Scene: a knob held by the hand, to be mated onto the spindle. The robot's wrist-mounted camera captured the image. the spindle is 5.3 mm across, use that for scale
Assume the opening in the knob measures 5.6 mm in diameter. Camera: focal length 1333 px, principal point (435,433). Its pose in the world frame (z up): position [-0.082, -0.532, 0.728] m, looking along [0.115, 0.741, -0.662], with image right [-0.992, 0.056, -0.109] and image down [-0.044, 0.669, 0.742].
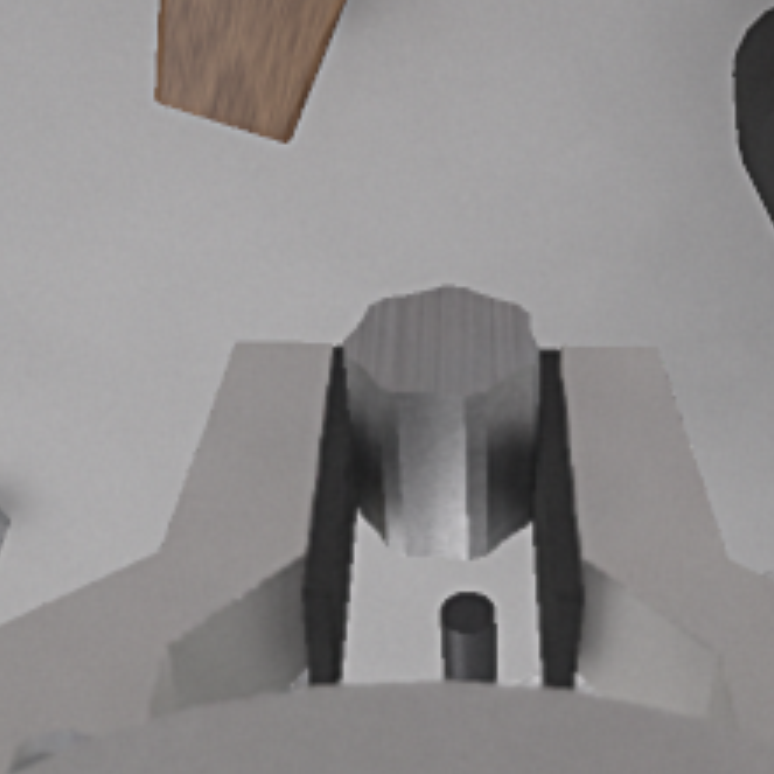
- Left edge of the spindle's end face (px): (439,613)
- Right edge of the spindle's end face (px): (496,611)
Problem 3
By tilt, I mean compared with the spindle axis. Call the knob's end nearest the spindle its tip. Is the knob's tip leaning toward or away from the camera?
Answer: It's leaning toward the camera.
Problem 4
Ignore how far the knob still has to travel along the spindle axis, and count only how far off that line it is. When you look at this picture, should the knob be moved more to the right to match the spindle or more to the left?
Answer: right
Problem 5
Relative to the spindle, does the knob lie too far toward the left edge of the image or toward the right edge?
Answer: It lies too far toward the left edge.
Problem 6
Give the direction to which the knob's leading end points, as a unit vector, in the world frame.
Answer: [0.01, 0.99, 0.17]
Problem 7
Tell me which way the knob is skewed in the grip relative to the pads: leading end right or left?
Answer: Right
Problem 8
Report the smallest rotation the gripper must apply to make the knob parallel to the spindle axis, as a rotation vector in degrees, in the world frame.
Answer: [-2, 0, 0]
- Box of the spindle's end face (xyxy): [439, 591, 495, 633]
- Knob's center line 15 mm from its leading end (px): (442,360)
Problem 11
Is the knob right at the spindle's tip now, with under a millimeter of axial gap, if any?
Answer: No
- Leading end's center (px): (447,502)
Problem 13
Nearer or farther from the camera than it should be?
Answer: nearer
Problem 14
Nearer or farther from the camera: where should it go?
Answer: farther
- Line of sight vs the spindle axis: 42°
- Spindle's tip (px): (467,612)
